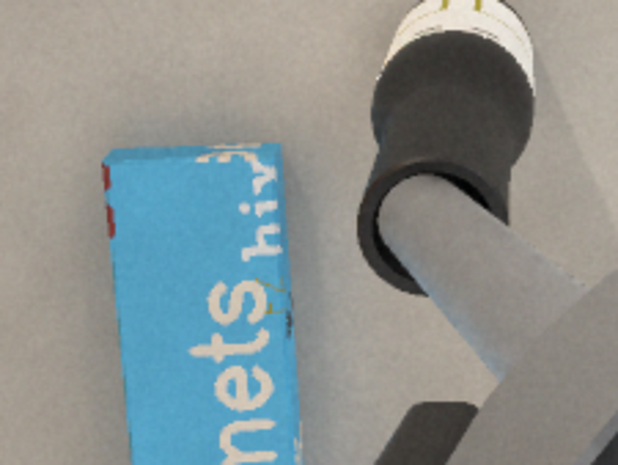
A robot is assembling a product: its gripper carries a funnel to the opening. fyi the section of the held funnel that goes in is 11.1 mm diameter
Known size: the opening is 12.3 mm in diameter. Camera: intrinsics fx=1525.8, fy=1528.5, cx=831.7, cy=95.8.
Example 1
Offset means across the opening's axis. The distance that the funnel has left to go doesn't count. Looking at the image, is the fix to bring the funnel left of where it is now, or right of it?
The fix is to bring it right.
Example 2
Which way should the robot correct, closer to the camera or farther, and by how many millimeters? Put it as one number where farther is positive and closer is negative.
+2 mm
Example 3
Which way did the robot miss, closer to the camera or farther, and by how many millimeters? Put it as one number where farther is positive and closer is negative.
-2 mm
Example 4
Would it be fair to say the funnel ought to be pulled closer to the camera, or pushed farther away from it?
pushed
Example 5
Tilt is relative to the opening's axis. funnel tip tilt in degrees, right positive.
-20
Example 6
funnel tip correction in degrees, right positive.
20
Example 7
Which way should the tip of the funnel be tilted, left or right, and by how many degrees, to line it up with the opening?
Right, 20 degrees
